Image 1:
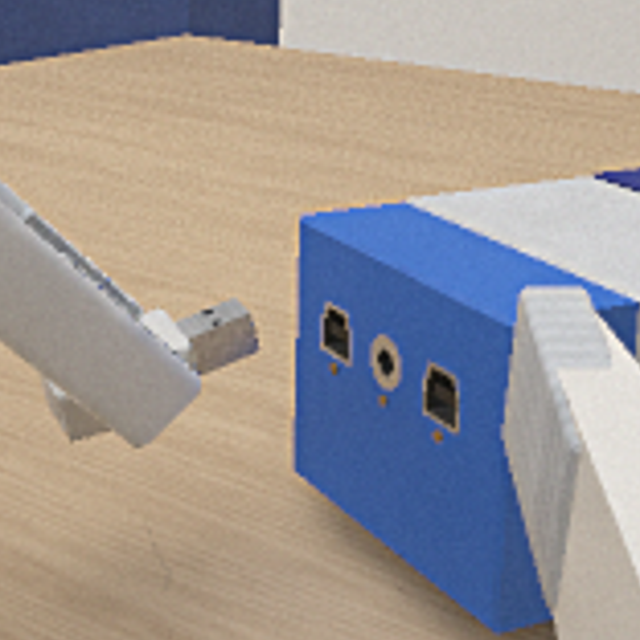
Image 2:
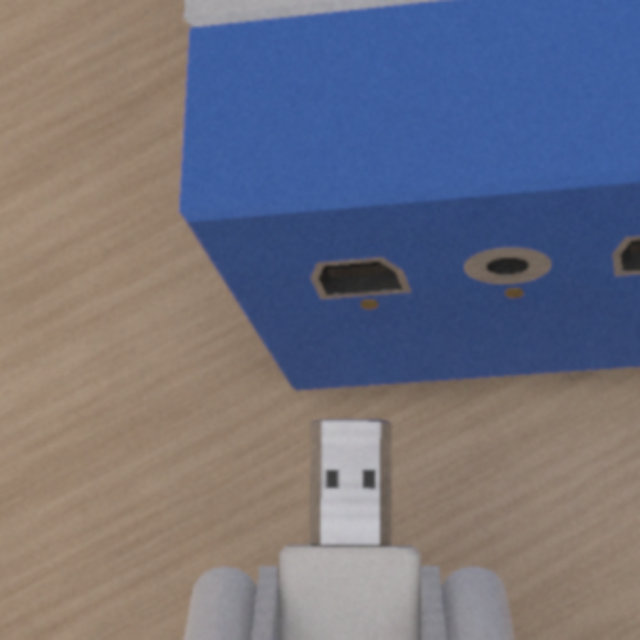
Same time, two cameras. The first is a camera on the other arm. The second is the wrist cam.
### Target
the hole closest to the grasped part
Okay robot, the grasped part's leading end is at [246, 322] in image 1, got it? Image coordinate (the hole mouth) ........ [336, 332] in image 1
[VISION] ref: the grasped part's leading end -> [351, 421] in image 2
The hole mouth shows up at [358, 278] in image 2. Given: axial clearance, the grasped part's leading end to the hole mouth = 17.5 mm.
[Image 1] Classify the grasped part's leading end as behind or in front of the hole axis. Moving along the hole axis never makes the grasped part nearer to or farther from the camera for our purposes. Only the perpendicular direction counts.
in front
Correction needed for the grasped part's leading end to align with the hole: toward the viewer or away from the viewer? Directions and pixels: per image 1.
away
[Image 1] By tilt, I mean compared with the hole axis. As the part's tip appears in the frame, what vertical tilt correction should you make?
Tip tilted down
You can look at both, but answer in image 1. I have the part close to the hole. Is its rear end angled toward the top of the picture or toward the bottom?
Bottom
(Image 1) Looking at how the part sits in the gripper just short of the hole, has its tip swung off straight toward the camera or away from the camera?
Its tip has swung 10° toward the camera.
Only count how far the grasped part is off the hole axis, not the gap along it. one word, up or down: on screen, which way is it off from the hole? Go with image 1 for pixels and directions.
up
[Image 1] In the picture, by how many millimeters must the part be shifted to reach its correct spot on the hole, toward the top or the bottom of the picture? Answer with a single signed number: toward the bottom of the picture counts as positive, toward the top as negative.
+4 mm
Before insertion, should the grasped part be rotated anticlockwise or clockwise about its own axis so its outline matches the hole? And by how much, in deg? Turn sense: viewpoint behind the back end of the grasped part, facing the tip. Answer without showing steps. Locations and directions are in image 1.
anticlockwise, 11 degrees
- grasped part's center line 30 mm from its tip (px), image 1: [81, 391]
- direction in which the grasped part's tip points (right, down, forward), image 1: [0.89, -0.36, 0.27]
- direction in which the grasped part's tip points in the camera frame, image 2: [0.01, -0.97, 0.23]
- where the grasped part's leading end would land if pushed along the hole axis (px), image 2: [351, 260]
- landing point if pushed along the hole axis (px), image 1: [337, 308]
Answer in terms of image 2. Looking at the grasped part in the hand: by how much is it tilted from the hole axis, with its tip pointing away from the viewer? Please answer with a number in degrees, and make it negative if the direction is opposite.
-16
